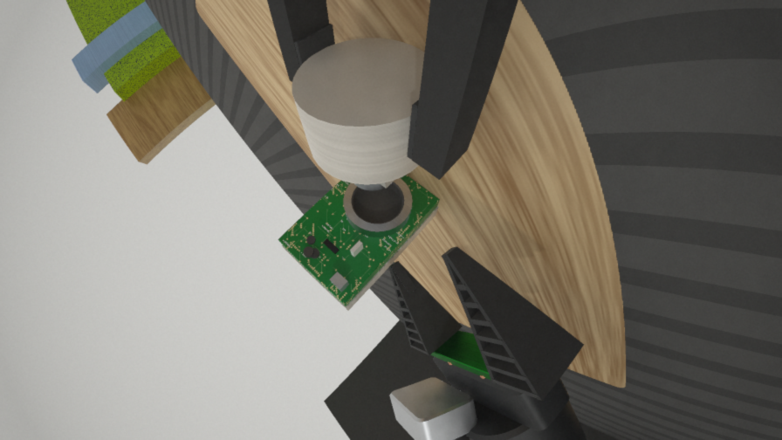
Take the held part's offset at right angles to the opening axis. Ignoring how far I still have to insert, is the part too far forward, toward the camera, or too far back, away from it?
It's too far back.
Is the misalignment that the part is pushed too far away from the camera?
Yes
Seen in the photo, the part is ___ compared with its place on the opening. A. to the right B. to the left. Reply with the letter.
B
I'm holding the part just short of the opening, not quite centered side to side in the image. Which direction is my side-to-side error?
Leftward.
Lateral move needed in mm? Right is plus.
2.1 mm
